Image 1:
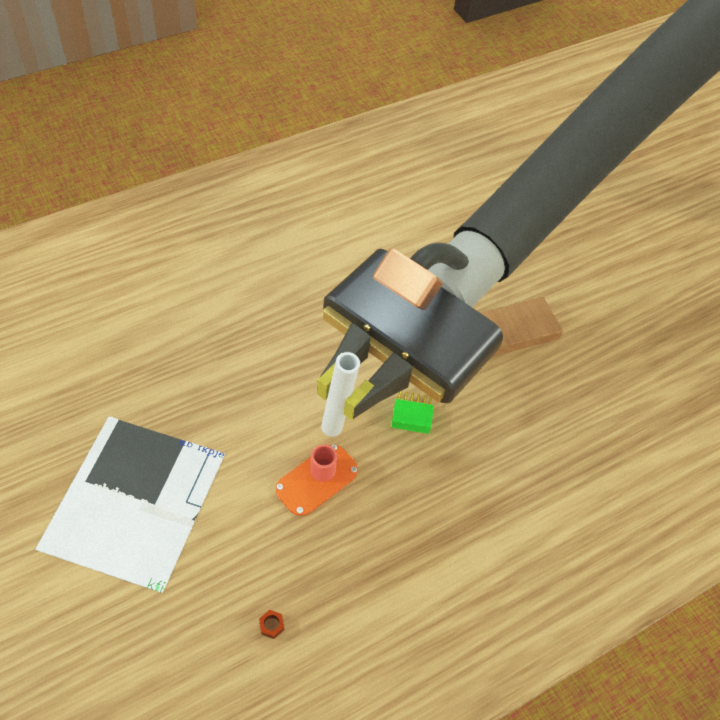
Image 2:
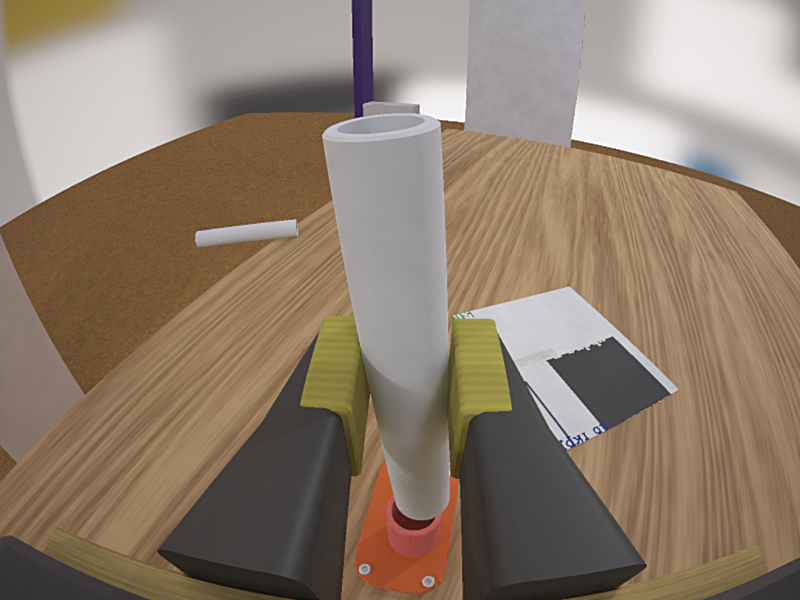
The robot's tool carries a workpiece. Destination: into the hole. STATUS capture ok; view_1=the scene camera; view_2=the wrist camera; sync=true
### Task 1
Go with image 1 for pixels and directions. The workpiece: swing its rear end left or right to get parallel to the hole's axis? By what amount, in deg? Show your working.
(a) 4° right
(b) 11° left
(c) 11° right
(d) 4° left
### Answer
Tip at (331, 427)
50 mm back along its center line: (339, 395)
If it were straight, that would be at (335, 392)
The difference has a component of 4.9 px right
At about 1.48 px/mm, that's 4.9 / 1.48 = 3.3 mm
Its rear end leans asin(3.3 / 50) = 4° that way, so its tip points left
=> d

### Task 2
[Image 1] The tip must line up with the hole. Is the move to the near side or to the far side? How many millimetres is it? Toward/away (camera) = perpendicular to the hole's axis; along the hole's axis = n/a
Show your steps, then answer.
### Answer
Image 1: tip at (331, 427), hole at (324, 455)
Image 2: tip at (422, 495), hole at (414, 510)
Let g be the gap along the axis, d the offset away from image 1's camera, and s the offset to the right in image 1
s ≈ 3.9 mm
In image 1 it looks 21.1 mm out along the axis: 0.44 g + 0.9 d - 0.01 s = 21.1
In image 2 it looks 4.3 mm out along the axis: 0.42 g - 0.73 d - 0.55 s = 4.3
Solving: g = 30.4 mm, d = 8.6 mm
=> 8.6 mm to the near side

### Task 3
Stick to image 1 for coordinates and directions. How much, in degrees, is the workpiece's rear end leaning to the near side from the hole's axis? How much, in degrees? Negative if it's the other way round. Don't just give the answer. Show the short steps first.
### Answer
If it were straight, the workpiece would be seen about 28° from end-on
It's seen about 26° from end-on
Its rear end leans 28 - 26 = 2° to the near side, so its tip points to the far side
=> 2
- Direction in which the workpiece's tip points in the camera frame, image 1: [-0.14, 0.49, 0.86]
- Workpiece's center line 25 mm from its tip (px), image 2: (416, 448)
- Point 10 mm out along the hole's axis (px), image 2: (414, 498)
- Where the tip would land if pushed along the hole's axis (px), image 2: (419, 534)
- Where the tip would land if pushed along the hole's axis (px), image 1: (330, 446)
